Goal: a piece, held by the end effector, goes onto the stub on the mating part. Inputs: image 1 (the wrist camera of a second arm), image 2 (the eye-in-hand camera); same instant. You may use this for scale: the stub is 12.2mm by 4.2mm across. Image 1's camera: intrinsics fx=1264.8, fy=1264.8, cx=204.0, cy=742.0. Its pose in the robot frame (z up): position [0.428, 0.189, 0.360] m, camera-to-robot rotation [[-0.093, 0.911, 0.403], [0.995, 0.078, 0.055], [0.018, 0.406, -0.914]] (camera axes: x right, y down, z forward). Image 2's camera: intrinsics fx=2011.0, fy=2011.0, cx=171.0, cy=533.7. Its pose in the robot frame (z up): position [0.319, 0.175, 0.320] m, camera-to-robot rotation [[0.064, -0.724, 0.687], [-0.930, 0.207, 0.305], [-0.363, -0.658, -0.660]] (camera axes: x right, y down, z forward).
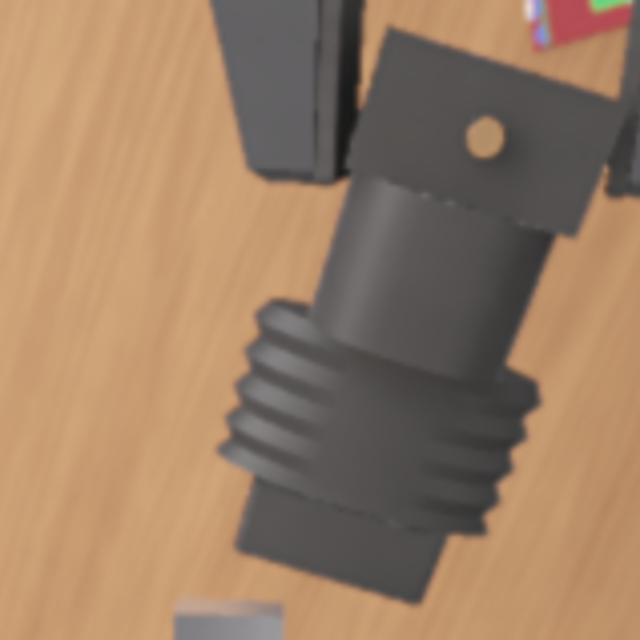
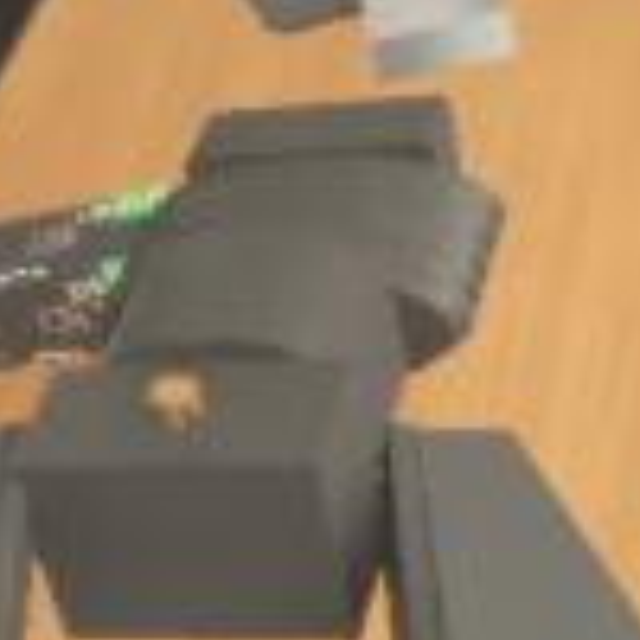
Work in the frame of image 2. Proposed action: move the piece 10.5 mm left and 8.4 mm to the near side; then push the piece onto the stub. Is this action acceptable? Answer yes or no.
No. That move goes the wrong way. Tilt the piece's back end 15° right, pivoting on its leading end. Shift the piece 10.5 mm right and 8.4 mm to the near side. Then guide it straight on.
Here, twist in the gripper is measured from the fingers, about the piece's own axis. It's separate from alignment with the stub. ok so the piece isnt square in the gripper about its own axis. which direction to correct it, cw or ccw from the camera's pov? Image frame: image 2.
cw
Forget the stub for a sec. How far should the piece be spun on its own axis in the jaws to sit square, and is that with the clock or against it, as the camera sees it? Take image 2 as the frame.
13 degrees with the clock
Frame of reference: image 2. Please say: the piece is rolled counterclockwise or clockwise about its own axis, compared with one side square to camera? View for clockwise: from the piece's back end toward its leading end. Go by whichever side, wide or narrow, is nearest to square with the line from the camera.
Counterclockwise
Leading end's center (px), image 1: (328, 557)
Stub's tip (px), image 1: (229, 607)
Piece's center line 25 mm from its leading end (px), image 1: (403, 344)
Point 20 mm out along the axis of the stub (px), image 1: (230, 431)
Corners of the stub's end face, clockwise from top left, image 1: (177, 597), (284, 601), (282, 617), (172, 613)
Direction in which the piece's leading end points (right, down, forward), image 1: [-0.26, 0.82, 0.51]
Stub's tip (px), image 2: (442, 47)
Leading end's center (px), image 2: (339, 171)
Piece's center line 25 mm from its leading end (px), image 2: (273, 333)
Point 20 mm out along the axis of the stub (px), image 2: (465, 156)
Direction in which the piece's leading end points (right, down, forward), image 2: [0.27, -0.65, 0.71]
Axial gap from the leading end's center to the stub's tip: 3.2 mm
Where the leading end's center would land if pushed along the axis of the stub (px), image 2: (337, 154)
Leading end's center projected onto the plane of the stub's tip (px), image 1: (327, 583)
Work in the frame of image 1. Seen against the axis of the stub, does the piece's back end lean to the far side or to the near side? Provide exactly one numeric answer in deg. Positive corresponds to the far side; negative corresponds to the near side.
-1
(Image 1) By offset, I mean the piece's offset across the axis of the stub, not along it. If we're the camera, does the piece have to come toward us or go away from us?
toward us
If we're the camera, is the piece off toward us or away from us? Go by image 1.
away from us
